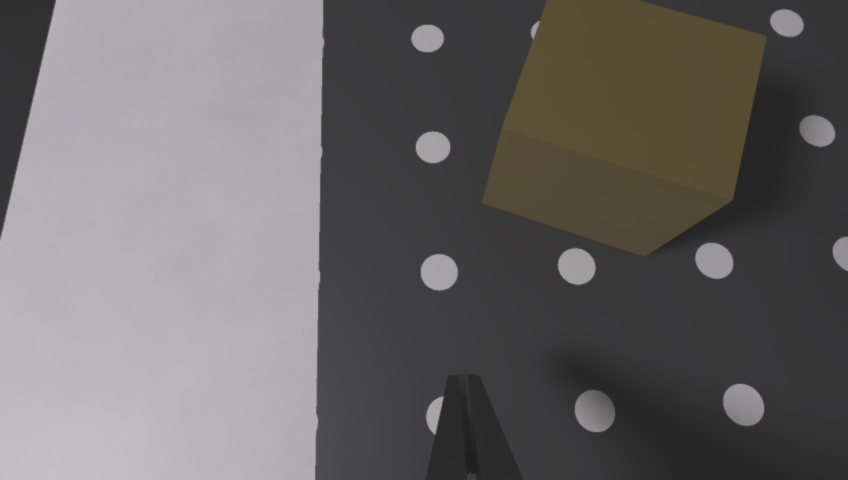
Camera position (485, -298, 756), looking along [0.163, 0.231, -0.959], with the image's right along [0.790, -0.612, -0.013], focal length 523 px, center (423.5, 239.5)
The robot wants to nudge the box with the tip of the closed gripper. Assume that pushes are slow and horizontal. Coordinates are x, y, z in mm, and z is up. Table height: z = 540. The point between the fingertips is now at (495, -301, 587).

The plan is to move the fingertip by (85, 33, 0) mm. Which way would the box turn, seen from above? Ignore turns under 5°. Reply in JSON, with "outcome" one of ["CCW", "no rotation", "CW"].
{"outcome": "no rotation"}

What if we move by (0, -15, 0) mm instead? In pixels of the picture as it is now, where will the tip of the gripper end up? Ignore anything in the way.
(494, 423)

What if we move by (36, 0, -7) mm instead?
(545, 314)
